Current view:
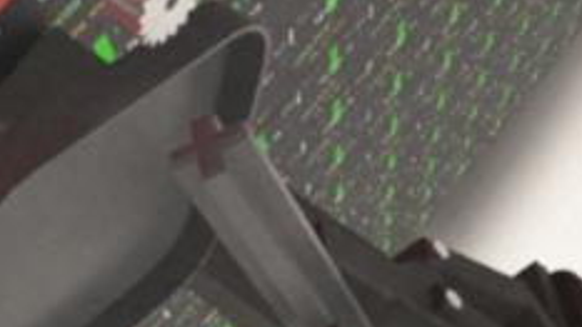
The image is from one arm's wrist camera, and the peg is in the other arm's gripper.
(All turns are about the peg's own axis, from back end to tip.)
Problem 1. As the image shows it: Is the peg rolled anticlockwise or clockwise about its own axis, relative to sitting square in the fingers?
anticlockwise
